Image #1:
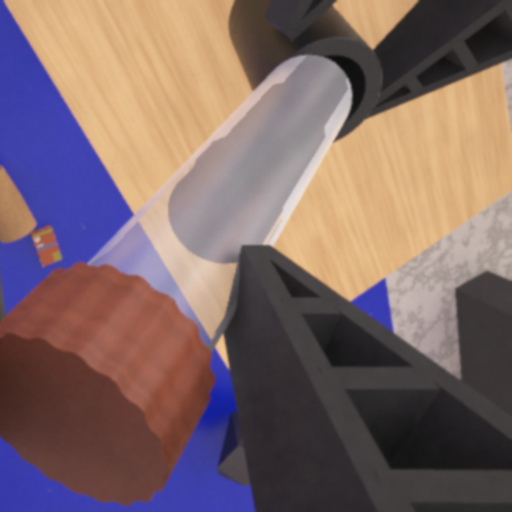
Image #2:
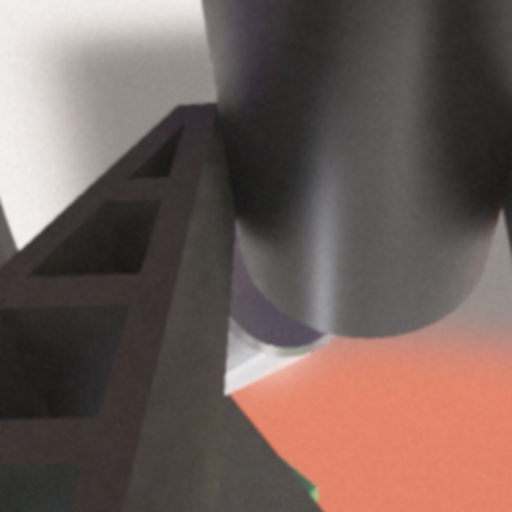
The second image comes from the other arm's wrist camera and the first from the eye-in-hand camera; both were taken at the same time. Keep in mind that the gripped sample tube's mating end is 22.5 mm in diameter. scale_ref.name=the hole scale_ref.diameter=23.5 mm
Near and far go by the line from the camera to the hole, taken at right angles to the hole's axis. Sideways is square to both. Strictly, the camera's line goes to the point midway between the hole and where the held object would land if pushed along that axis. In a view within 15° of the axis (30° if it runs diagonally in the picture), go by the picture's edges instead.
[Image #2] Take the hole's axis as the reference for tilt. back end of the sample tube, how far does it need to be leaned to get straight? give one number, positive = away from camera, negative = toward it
-17.4°
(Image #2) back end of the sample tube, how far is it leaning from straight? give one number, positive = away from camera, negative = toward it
+17.4°
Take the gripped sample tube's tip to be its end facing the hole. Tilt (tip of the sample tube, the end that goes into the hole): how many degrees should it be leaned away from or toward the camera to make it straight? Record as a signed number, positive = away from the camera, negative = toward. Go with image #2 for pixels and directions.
17.4°
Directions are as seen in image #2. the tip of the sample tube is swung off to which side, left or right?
right
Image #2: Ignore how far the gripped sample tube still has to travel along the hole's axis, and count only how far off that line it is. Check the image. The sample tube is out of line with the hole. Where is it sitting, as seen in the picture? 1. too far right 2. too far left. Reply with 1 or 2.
2
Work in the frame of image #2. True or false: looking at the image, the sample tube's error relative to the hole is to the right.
False
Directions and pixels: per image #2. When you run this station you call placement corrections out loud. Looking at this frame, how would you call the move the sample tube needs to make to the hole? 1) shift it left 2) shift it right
2
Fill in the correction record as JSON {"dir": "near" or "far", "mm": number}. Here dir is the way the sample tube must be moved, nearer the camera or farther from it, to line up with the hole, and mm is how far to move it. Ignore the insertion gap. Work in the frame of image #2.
{"dir": "near", "mm": 2}
